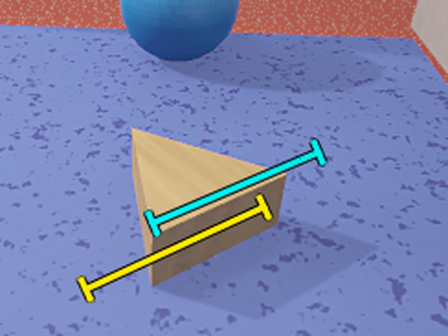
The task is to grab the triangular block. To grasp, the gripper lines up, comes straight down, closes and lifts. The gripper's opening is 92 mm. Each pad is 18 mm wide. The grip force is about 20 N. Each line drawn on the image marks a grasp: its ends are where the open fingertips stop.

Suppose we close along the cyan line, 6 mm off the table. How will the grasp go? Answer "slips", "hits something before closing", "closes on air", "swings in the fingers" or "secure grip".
hits something before closing
